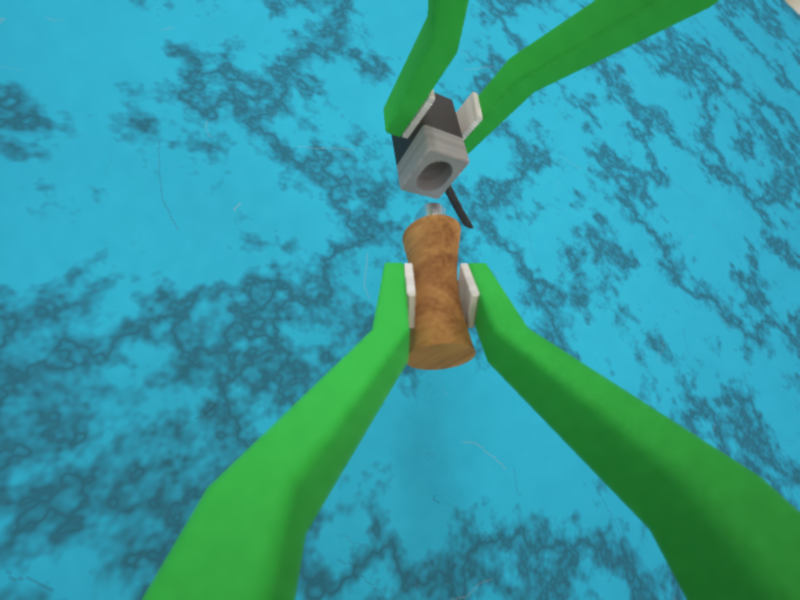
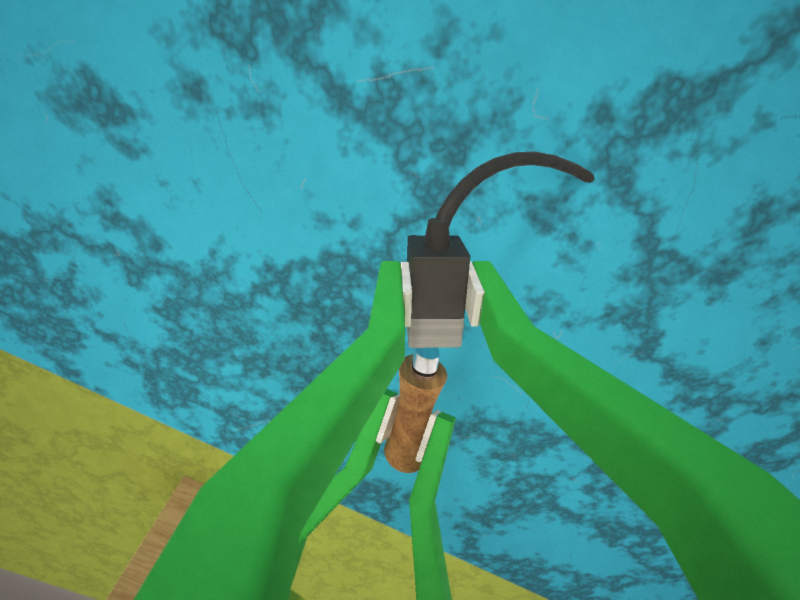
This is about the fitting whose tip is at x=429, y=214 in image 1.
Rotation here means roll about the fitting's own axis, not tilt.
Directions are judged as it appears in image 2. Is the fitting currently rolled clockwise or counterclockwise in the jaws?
counterclockwise
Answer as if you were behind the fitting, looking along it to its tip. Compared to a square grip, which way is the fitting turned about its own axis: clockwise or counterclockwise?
clockwise
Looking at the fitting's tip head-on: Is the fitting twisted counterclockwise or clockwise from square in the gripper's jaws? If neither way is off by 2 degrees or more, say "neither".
counterclockwise
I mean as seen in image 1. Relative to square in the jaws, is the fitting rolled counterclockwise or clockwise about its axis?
clockwise
